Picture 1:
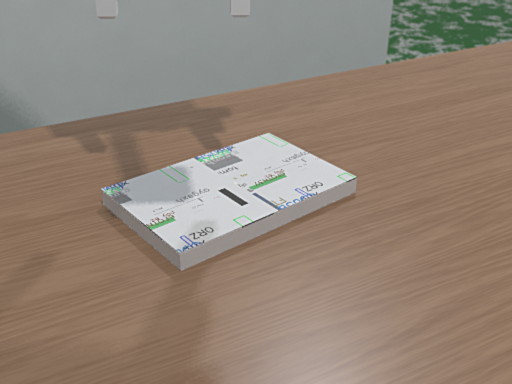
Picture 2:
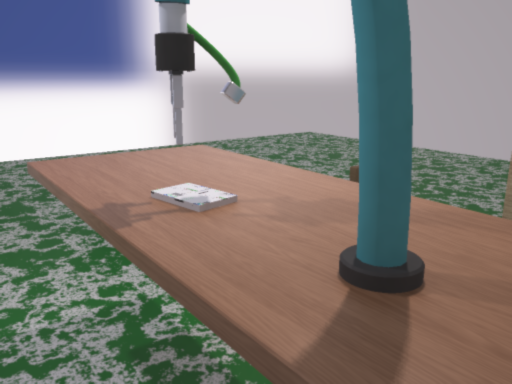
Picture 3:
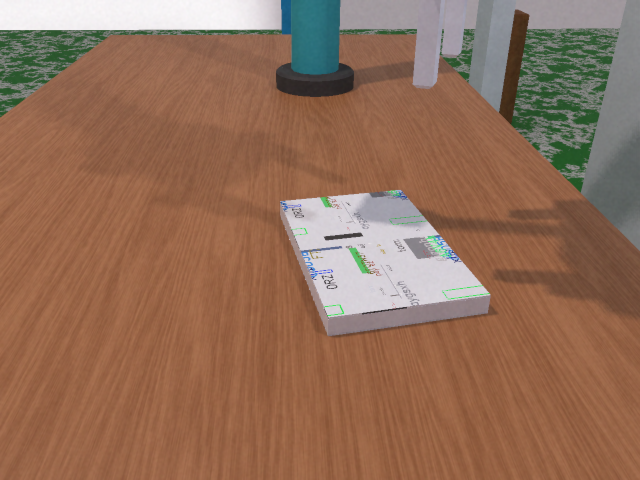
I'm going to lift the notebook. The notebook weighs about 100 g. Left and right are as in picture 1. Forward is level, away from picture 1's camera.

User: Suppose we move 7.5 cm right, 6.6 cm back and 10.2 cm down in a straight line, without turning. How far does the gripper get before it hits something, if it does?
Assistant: About 13.4 cm
